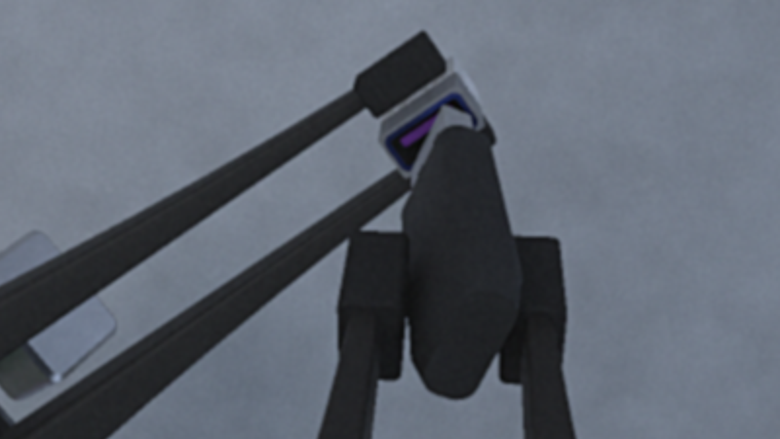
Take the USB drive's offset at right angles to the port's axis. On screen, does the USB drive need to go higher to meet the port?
No
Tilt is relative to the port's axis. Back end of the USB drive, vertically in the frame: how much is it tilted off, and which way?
11.8°, down
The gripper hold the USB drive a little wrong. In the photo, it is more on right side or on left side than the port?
Right side
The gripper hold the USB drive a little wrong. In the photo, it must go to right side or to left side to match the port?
Left side
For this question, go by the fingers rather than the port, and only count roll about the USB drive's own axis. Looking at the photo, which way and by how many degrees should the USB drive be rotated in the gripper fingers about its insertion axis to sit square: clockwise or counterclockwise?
counterclockwise, 22.7°
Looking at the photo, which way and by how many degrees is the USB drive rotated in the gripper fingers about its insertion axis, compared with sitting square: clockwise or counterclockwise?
clockwise, 22.7°
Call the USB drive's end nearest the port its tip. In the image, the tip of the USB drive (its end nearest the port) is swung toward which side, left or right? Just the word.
left
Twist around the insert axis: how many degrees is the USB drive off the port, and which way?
31.7°, counterclockwise
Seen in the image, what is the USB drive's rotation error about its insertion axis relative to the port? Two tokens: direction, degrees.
anticlockwise 31.7
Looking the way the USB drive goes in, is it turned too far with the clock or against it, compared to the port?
Against it
